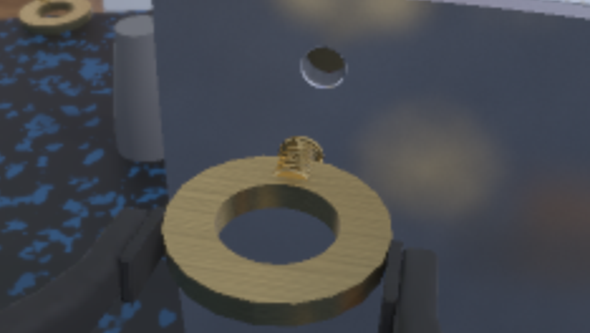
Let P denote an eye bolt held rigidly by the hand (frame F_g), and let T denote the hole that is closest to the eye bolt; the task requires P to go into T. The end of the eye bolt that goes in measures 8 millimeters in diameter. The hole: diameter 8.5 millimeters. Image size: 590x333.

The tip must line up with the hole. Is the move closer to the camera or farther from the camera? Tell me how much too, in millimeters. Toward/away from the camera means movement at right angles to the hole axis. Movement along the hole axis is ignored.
closer, 3.2 mm

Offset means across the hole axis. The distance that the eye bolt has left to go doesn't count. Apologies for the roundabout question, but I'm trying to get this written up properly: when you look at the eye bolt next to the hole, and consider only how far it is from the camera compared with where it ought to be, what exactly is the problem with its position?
It's too far from the camera

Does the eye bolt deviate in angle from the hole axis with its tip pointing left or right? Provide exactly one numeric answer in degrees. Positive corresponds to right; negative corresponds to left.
+0.5
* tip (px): [301, 154]
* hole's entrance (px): [323, 67]
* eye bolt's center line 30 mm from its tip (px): [266, 271]
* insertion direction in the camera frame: [0.05, -0.57, 0.82]
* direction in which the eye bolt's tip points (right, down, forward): [0.06, -0.58, 0.82]
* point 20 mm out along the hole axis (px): [306, 121]
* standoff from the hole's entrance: 25.5 mm
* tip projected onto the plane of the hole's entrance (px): [323, 82]
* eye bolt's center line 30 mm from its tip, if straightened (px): [268, 270]
